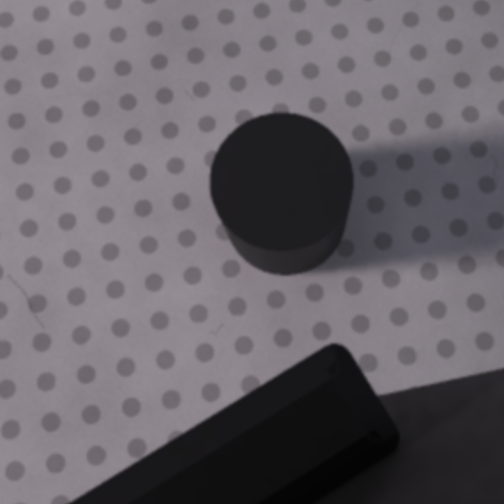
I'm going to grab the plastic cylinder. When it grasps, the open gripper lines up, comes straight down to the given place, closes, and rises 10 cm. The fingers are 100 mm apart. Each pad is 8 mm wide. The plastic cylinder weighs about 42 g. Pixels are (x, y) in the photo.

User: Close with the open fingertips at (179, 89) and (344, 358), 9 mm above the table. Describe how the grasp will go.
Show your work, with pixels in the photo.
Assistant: Way in: clear.
The fingers overlap it by 30 mm from their tips.
Width at the pads: 37 mm
Once gripped, the pads press on it about 15° from head-on.
Weight: about 42 g
Center of mass: (283, 199), 9 mm horizontally from the middle of where it's gripped
The pads can hold that.
Answer: It's held firmly, and lifts cleanly.
